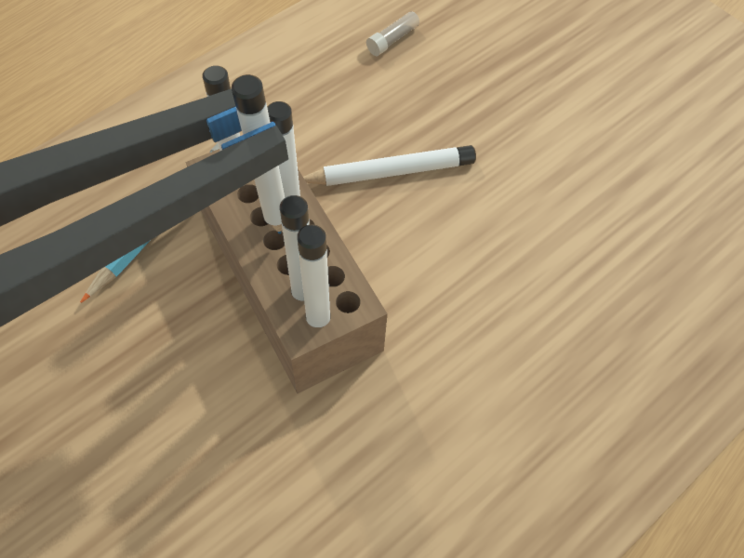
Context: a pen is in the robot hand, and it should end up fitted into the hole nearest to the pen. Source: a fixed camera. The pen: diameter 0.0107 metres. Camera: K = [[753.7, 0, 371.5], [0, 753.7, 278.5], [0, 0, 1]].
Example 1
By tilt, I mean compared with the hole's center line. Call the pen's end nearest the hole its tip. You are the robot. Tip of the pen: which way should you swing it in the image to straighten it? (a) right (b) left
b

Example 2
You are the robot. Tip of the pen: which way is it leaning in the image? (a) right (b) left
a

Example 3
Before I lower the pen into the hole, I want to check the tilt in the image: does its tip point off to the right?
Yes

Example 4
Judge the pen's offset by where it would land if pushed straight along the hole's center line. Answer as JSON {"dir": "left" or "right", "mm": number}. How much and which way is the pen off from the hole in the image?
{"dir": "right", "mm": 2.8}

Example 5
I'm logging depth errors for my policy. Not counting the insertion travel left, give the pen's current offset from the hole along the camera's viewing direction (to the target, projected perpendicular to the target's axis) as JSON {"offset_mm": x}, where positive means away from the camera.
{"offset_mm": -1.5}

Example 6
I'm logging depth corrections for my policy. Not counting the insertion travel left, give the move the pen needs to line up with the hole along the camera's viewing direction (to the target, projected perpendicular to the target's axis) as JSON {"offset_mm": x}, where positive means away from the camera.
{"offset_mm": 1.5}

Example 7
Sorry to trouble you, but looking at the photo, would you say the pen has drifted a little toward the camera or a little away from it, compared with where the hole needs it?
toward

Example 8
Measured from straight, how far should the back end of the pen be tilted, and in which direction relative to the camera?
3°, away from the camera
